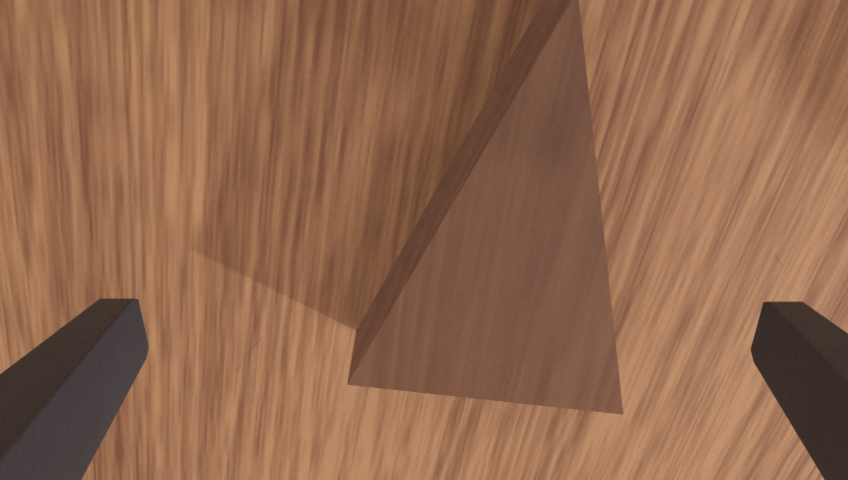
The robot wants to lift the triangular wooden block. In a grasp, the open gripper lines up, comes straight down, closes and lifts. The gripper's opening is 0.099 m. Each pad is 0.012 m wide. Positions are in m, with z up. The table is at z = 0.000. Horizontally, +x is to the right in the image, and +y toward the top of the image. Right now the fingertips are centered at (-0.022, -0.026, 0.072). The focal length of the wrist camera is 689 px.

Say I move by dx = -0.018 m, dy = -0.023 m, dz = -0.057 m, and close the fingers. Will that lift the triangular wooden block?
No
